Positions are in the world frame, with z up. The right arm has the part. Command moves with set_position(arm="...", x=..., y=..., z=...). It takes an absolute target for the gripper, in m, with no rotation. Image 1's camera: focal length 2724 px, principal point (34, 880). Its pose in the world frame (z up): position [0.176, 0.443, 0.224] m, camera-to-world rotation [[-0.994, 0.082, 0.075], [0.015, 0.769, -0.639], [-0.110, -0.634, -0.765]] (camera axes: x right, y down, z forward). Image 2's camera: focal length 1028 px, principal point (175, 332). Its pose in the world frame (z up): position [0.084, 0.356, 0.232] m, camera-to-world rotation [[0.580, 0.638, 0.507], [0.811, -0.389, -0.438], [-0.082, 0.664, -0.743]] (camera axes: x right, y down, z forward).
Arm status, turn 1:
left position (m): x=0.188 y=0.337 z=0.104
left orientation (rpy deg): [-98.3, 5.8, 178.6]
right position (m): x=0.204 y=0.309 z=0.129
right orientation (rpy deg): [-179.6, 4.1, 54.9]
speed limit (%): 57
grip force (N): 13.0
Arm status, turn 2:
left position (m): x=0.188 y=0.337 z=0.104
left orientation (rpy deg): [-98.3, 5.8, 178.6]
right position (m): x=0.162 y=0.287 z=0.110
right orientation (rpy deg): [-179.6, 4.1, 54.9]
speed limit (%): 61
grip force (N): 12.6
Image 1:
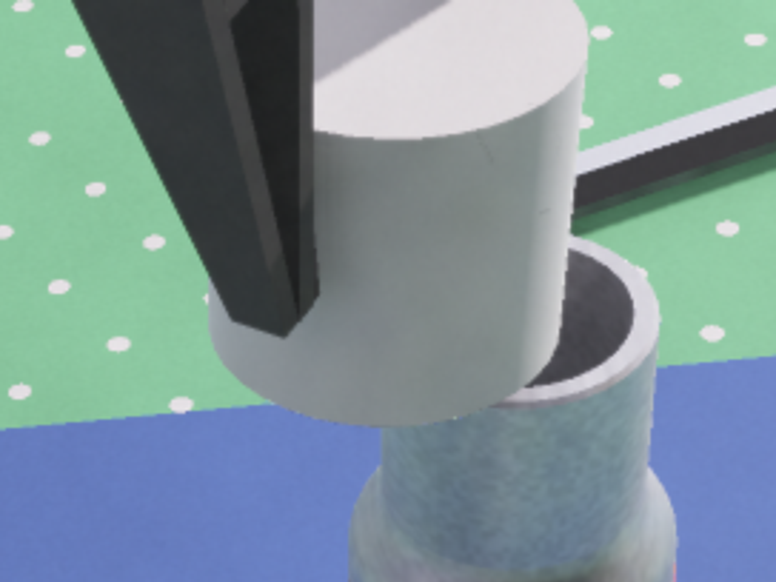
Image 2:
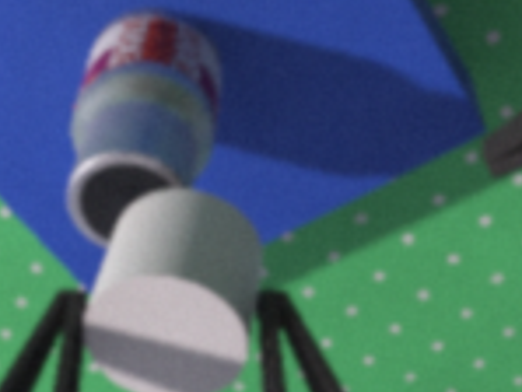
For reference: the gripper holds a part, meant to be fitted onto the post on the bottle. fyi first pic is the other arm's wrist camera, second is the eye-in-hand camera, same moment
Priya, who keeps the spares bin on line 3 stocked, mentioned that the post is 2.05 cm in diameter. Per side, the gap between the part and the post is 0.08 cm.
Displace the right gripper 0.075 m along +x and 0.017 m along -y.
set_position(arm="right", x=0.237, y=0.270, z=0.110)
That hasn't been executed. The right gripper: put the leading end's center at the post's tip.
set_position(arm="right", x=0.152, y=0.282, z=0.106)
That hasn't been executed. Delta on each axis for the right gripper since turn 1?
x=-0.042 y=-0.022 z=-0.019
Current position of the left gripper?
x=0.188 y=0.337 z=0.104
